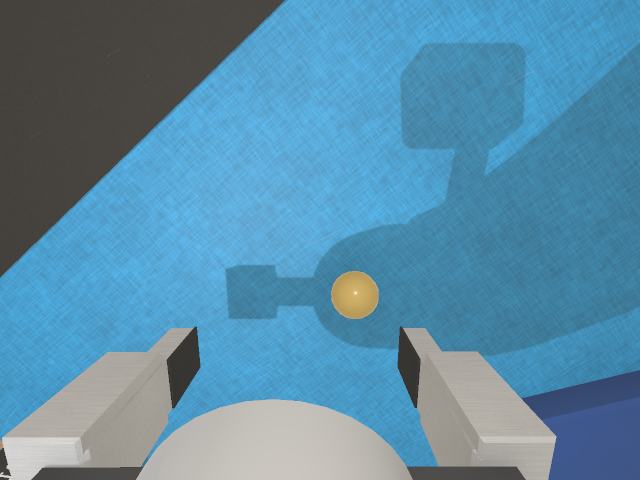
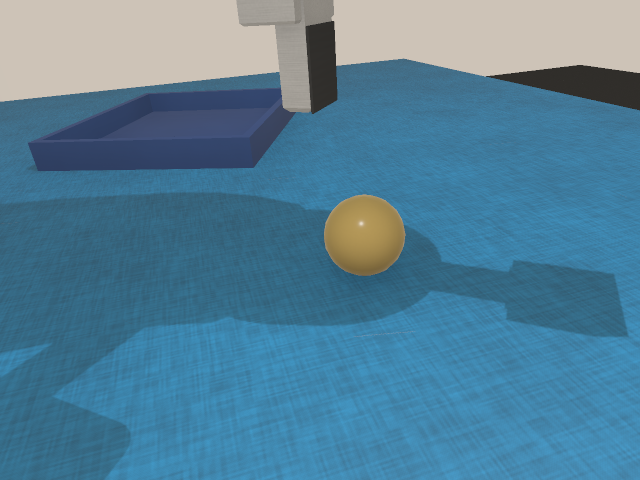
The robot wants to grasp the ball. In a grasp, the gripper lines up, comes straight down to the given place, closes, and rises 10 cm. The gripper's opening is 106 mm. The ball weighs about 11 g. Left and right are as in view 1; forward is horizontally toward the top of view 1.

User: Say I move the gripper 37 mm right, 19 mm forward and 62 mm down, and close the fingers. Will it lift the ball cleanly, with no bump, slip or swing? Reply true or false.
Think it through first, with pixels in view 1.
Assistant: Open fingertips: [282, 275] and [427, 275]
Their height above the table: 3 mm
Way in: clear.
The fingers overlap it by 30 mm from their tips.
Width at the pads: 32 mm
Once gripped, the pads press on it head-on.
Weight: about 11 g
Center of mass: [354, 294], 7 mm horizontally from the middle of where it's gripped
The pads can hold that.
Answer: true

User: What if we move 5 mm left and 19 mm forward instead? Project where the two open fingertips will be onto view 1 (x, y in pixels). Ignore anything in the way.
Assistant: [186, 314] and [391, 314]

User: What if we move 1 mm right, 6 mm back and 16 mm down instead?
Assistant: [212, 340] and [392, 340]
